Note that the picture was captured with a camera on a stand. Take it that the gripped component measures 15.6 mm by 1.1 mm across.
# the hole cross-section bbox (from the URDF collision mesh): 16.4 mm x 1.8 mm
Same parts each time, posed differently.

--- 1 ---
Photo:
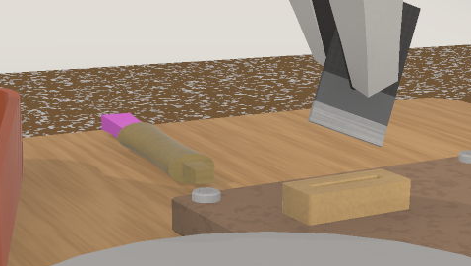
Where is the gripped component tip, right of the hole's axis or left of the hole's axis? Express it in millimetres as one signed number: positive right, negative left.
-0.8

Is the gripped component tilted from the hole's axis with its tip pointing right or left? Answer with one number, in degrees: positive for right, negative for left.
-13

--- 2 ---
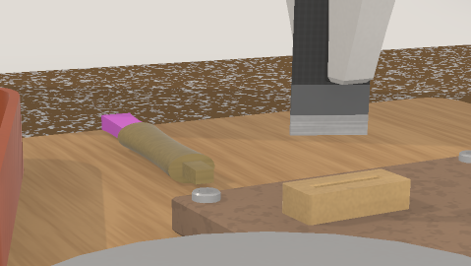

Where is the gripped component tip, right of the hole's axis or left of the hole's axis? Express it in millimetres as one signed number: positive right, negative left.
-4.2

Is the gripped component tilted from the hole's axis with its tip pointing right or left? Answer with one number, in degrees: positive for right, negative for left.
-1

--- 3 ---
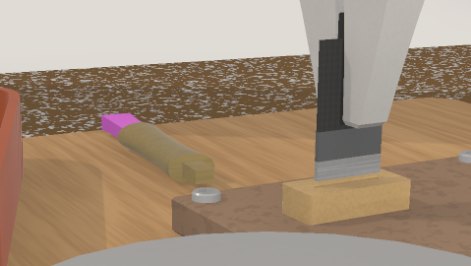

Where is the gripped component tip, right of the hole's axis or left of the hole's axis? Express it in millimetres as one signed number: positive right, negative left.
0.0

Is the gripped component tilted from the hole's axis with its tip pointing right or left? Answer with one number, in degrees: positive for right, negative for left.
0

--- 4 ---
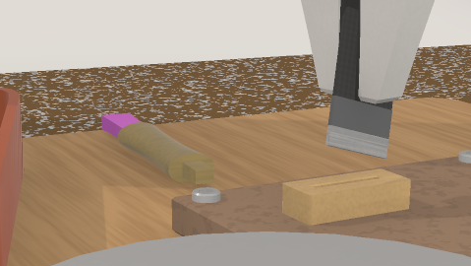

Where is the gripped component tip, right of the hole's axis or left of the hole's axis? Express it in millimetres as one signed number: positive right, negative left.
1.6

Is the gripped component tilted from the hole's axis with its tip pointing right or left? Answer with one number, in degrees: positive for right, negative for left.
-5

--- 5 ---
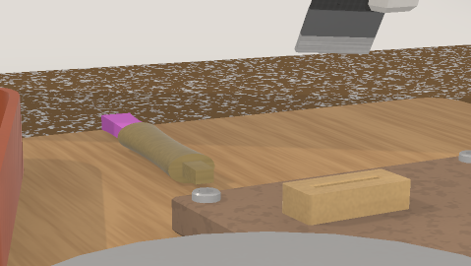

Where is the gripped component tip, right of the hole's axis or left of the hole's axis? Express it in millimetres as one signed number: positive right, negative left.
-4.1

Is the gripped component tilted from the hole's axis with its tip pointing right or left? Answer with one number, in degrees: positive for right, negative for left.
-16

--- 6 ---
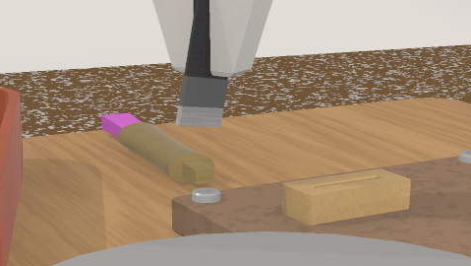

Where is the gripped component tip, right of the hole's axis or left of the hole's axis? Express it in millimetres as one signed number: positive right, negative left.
-30.9

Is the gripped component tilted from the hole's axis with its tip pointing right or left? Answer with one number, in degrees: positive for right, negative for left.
-9

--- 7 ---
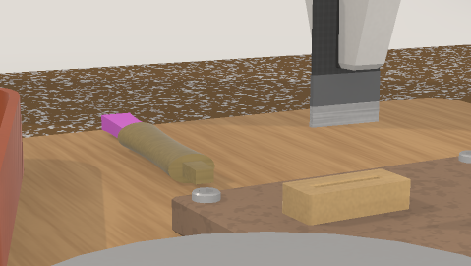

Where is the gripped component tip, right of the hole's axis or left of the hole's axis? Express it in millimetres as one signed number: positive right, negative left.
-1.0

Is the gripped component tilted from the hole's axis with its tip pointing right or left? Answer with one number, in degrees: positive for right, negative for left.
1
